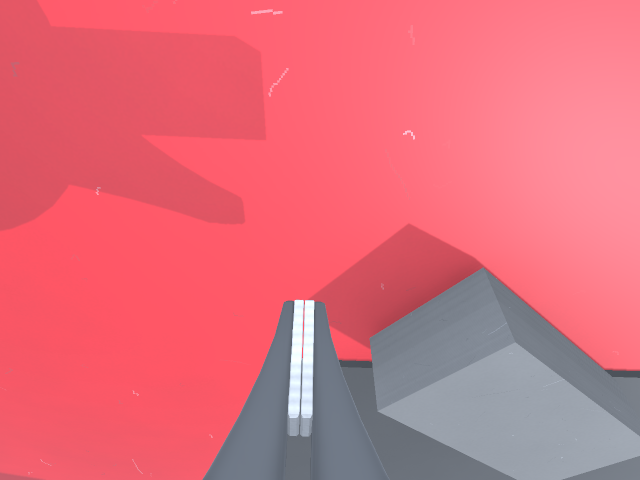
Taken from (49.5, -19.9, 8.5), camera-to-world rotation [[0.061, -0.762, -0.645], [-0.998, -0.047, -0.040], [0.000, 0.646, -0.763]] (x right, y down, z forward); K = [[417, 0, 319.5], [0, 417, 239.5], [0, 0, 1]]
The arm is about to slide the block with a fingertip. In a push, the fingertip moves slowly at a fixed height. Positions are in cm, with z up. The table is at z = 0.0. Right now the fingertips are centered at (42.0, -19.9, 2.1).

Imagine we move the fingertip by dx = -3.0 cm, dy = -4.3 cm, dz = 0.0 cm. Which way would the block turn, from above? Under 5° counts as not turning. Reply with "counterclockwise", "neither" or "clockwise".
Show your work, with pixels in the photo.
The push goes from (304, 310) to (452, 384).
In the photo, it goes mostly right.
The center of mass is at (512, 393). Projected to the push's height, it's at (521, 417).
The push's line passes through the center of mass.
Pushing right, through the center of mass, slides it with almost no turn.
Answer: neither

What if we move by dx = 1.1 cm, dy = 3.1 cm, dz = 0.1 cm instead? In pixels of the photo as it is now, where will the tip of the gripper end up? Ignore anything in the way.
(160, 274)

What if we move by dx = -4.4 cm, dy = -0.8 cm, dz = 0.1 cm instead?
(324, 408)

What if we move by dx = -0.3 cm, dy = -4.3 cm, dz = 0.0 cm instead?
(478, 326)
